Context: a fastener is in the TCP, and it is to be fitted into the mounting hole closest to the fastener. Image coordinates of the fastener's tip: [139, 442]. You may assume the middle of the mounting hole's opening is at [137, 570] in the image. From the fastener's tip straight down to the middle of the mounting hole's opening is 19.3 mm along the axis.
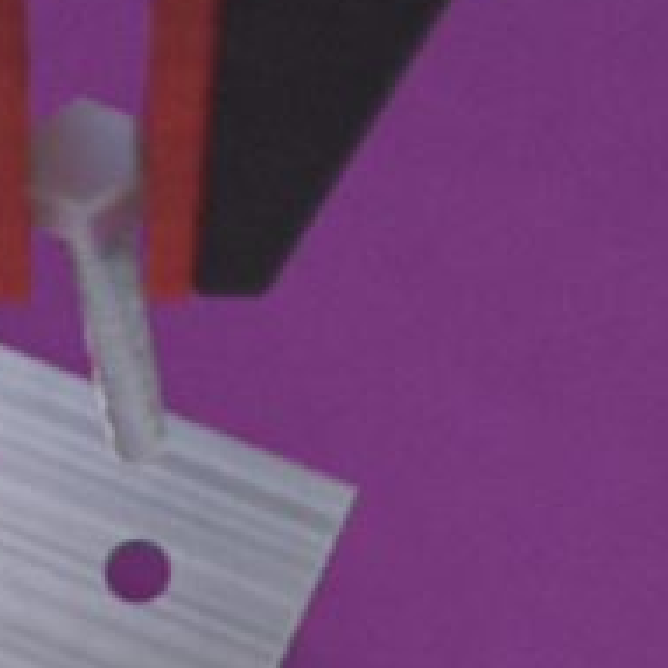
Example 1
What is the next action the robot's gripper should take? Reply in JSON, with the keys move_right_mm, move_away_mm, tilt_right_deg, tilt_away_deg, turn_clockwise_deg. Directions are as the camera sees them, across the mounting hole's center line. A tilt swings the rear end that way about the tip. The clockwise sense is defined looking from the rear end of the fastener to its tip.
{"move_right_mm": -0.3, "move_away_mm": 0.1, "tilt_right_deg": 4, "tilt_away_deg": 0, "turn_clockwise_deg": 0}
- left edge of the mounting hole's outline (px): [103, 572]
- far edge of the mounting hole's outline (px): [136, 538]
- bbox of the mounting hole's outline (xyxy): [103, 538, 172, 603]
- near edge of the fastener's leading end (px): [140, 467]
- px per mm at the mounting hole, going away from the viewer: 15.0
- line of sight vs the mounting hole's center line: 21 degrees
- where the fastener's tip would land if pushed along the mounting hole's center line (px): [143, 572]
